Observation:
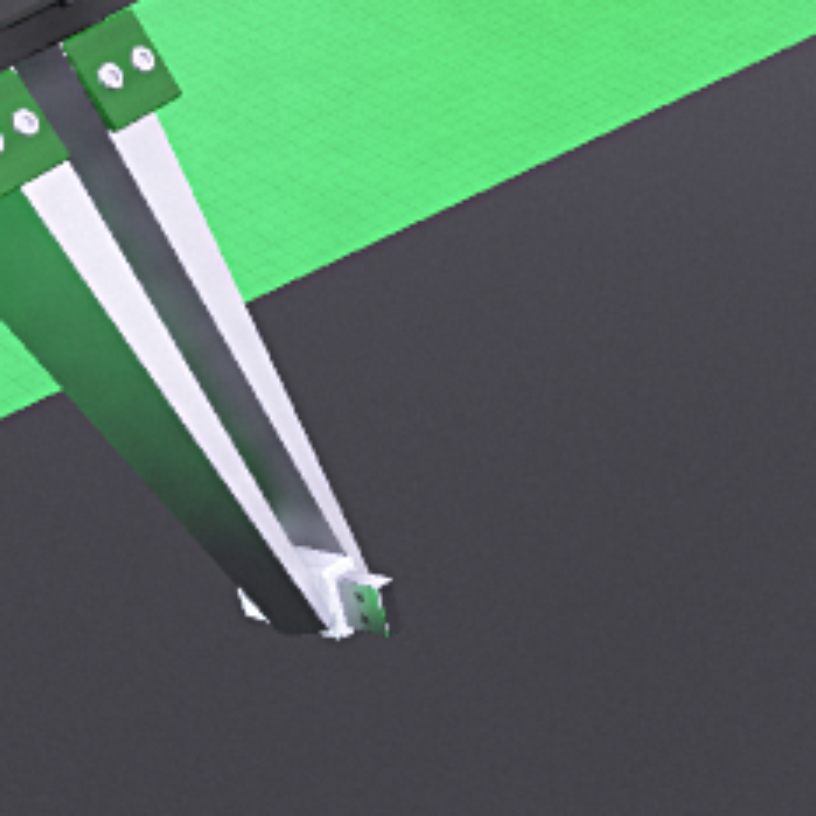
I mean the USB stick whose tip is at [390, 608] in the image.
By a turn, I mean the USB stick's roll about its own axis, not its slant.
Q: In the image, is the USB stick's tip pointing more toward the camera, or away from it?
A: Toward

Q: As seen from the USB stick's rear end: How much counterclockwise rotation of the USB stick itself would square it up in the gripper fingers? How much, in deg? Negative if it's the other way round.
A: -9

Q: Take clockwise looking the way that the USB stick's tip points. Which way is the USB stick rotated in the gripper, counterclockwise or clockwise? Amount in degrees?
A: Counterclockwise, 9°
